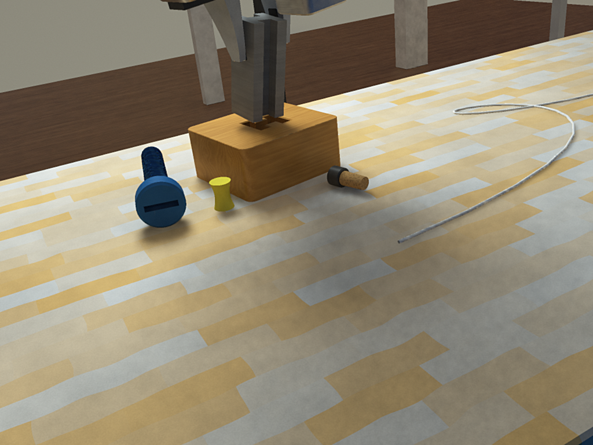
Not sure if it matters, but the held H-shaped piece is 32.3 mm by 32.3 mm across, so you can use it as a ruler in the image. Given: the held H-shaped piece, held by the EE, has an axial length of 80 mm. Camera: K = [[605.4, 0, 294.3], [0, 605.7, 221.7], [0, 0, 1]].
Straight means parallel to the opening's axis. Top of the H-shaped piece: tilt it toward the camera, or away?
Away
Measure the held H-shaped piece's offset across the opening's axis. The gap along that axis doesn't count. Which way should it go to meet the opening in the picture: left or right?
Right
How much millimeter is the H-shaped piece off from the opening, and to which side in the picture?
6.2 mm to the left
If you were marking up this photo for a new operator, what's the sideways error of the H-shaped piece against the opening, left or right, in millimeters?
Left, 6.2 mm
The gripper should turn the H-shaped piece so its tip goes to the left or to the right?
So the tip goes to the right.
